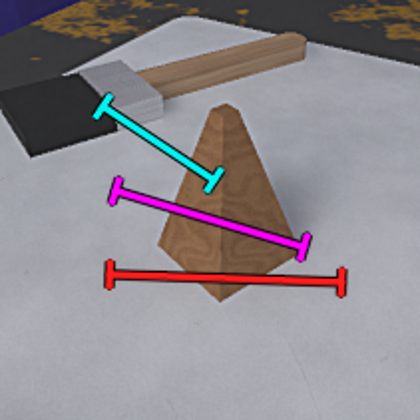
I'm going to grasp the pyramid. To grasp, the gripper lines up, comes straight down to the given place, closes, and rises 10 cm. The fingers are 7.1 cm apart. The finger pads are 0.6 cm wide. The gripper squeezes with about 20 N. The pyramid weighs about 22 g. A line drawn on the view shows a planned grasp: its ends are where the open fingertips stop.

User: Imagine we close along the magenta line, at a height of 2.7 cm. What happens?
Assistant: It slips out as the fingers close.
